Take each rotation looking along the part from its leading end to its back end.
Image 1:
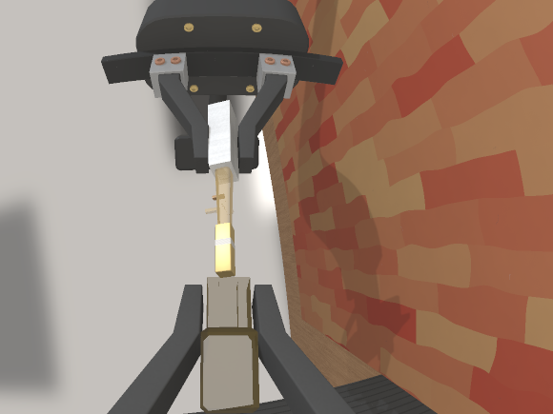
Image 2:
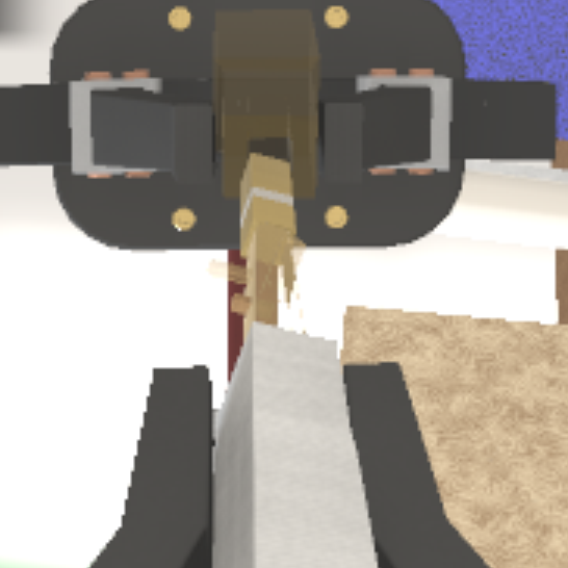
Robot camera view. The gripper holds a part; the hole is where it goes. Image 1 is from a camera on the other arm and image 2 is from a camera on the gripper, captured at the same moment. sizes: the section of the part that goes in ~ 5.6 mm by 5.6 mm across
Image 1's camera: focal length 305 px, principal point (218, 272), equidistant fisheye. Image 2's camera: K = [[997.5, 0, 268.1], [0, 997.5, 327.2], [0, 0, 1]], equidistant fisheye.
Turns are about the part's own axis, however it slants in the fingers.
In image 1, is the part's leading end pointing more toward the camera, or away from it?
toward
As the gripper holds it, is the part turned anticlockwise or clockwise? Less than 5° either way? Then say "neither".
anticlockwise
